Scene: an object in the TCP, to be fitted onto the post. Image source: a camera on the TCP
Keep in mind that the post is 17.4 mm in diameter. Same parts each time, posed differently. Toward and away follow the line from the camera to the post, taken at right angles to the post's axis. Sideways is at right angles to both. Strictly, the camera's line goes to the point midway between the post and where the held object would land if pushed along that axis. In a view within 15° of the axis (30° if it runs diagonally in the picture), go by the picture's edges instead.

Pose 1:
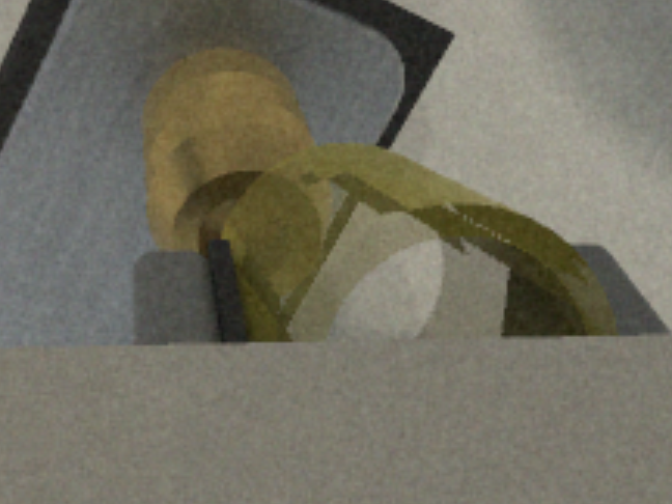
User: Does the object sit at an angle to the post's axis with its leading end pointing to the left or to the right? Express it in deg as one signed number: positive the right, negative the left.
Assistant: -9
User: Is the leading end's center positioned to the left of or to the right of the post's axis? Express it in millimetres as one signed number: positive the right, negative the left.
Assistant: 7
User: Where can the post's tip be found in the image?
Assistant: (246, 239)
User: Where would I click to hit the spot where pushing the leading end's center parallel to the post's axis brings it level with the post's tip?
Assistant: (330, 236)

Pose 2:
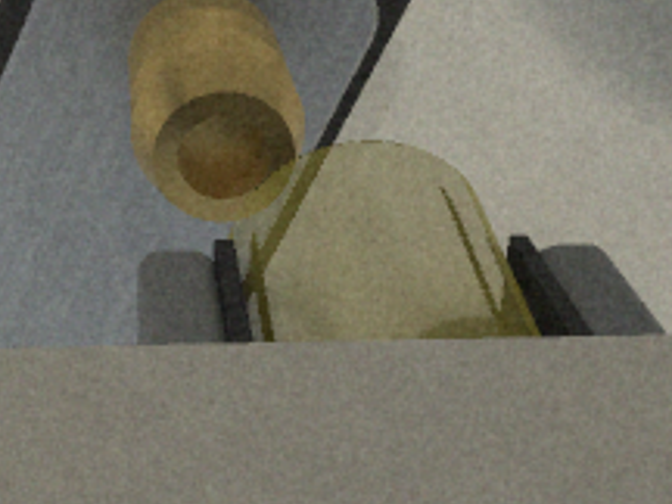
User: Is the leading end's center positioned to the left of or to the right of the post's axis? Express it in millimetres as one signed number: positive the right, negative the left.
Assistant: 9
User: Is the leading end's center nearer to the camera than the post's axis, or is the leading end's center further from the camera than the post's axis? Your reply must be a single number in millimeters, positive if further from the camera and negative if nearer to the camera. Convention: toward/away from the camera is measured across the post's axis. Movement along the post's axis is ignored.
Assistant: 4
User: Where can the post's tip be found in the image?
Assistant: (223, 158)
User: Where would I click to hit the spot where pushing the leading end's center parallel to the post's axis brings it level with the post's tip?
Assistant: (325, 168)

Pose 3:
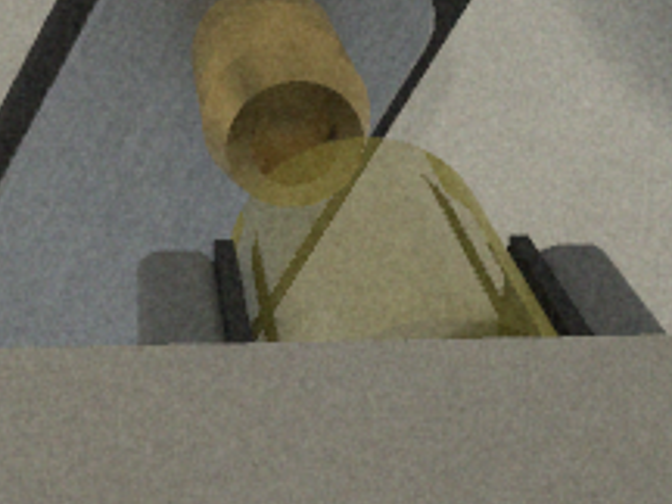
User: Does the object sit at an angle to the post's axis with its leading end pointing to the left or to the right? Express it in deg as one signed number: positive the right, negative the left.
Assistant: 0
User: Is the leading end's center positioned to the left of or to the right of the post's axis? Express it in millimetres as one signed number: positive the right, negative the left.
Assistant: 2
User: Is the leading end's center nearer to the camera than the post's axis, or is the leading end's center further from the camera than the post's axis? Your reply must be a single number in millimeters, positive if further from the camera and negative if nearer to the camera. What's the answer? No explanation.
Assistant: 3
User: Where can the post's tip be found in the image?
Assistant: (295, 145)
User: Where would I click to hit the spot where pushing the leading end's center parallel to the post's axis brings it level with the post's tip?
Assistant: (321, 161)

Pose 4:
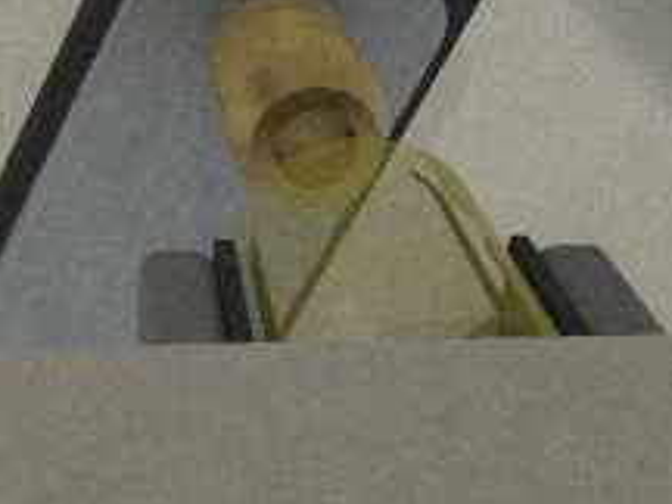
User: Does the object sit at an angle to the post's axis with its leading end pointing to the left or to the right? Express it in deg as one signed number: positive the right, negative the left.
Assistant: 0
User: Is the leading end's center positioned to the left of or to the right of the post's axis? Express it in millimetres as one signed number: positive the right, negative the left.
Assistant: 0
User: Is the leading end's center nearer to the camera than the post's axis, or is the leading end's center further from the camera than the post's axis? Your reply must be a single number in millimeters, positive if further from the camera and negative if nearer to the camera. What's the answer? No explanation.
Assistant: 0
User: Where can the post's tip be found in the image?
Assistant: (315, 150)
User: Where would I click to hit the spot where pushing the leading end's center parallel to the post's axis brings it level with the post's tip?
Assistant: (315, 150)

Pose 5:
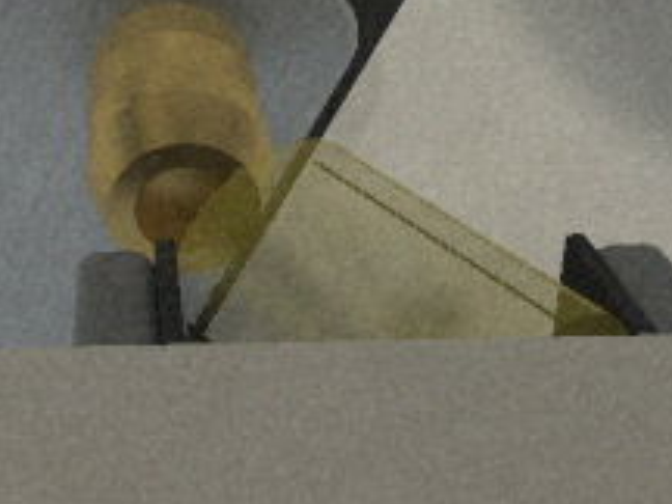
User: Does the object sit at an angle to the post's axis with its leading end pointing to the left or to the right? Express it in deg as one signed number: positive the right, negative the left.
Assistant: -34
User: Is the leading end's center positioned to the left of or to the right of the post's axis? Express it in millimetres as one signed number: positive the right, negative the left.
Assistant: 6
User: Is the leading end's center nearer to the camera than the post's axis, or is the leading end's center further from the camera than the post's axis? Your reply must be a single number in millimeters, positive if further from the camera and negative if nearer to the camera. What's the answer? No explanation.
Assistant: 1
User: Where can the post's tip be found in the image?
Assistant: (183, 210)
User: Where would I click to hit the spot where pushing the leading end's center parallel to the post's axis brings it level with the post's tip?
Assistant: (258, 211)

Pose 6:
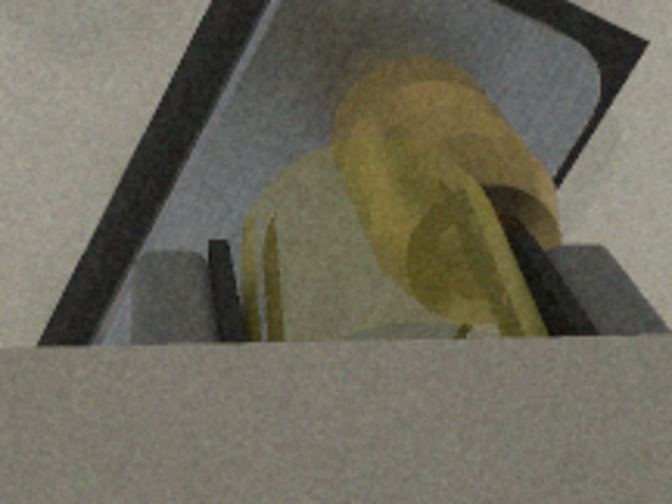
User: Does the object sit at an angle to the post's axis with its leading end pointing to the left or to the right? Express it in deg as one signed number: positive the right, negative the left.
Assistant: 5
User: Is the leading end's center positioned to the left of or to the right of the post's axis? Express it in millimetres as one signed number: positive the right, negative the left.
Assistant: -9
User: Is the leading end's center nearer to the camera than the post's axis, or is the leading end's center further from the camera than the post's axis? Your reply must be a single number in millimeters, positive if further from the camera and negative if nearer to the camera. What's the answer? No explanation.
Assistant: -6
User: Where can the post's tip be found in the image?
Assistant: (483, 256)
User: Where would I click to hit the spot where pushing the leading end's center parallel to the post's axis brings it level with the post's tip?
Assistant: (366, 248)
